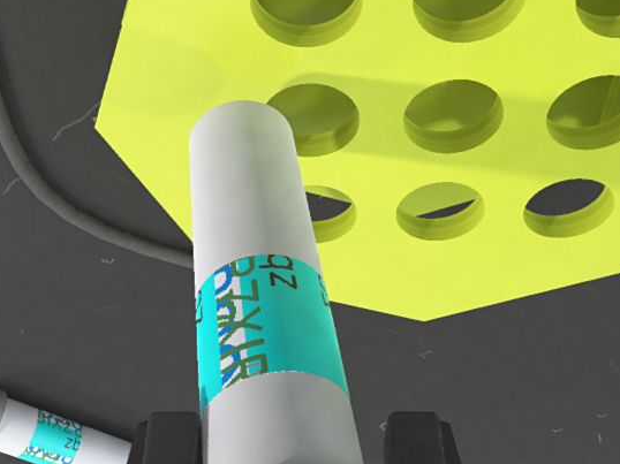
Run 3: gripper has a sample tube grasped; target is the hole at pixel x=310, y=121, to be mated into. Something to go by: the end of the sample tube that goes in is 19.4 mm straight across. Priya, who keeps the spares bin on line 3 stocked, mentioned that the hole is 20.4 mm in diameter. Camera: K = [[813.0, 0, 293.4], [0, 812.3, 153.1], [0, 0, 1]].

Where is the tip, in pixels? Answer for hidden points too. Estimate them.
(240, 140)
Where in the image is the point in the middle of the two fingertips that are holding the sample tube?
(293, 431)
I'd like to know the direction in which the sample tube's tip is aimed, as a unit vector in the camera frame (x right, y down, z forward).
[-0.13, -0.60, 0.79]
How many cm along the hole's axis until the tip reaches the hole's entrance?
1.30 cm
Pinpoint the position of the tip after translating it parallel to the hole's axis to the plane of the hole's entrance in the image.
(243, 95)
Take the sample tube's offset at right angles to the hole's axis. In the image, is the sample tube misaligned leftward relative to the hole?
Yes
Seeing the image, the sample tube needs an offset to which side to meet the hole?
The right
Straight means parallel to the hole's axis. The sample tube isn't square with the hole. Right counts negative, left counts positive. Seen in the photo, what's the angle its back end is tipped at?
-7°
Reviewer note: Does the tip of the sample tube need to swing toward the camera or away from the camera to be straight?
The tip needs to swing 7° toward the camera.
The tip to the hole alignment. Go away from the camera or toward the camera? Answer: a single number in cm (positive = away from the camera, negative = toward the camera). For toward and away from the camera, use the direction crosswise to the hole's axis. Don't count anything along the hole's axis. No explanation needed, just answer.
0.67
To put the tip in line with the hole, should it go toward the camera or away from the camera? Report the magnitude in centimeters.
away, 0.67 cm
